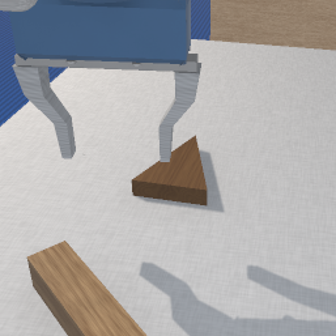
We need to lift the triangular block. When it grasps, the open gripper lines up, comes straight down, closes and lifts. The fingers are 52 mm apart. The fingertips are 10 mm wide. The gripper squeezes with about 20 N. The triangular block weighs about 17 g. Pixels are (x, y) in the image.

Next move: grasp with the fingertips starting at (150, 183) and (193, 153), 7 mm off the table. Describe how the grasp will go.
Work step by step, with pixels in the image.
Way in: a finger hits the triangular block at (197, 144).
Answer: A finger hits the triangular block on the way in.
